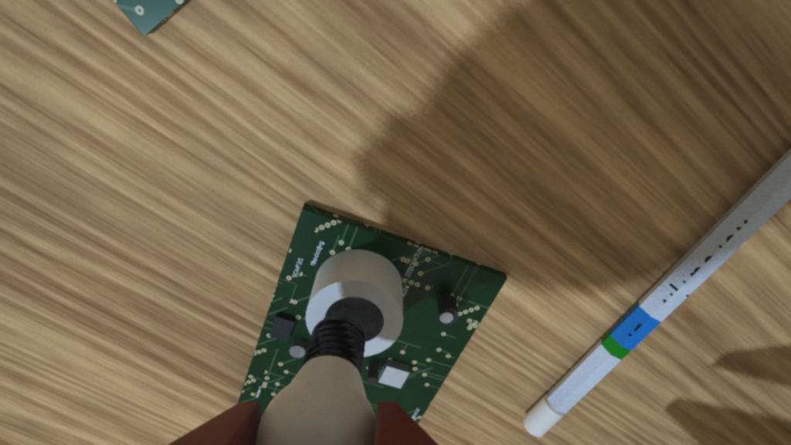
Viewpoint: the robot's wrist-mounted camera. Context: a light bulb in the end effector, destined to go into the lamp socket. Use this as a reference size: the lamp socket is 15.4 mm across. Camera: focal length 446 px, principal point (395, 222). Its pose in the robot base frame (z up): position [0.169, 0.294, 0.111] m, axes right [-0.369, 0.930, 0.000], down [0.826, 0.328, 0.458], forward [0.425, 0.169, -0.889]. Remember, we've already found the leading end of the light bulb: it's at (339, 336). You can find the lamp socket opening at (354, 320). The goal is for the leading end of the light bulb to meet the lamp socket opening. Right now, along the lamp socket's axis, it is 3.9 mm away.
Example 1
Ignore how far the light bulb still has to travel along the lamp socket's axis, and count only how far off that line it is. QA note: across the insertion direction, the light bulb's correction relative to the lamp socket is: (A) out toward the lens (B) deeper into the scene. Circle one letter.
A

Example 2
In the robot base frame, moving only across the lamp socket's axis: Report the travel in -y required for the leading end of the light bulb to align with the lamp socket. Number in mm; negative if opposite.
-3

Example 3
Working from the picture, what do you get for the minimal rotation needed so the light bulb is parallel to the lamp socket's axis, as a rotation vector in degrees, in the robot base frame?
[-1, -1, 0]

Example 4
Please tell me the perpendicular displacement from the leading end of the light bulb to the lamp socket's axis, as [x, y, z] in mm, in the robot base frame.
[-2.9, 2.8, 0.0]

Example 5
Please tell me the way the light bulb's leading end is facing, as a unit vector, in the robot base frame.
[-0.02, 0.02, -1.00]

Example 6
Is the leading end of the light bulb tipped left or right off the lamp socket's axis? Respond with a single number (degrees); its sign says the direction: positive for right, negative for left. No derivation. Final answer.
1

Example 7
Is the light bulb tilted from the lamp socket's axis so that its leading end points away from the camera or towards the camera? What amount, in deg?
towards, 1°

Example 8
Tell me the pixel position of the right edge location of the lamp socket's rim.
(383, 324)

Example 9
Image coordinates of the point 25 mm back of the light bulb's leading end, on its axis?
(322, 420)

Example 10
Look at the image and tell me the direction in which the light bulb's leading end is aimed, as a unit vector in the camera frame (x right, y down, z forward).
[0.03, -0.47, 0.88]

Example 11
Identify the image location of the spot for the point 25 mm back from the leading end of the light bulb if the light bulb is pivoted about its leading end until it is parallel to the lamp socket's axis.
(325, 419)

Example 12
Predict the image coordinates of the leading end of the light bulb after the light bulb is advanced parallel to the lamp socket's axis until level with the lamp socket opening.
(340, 326)
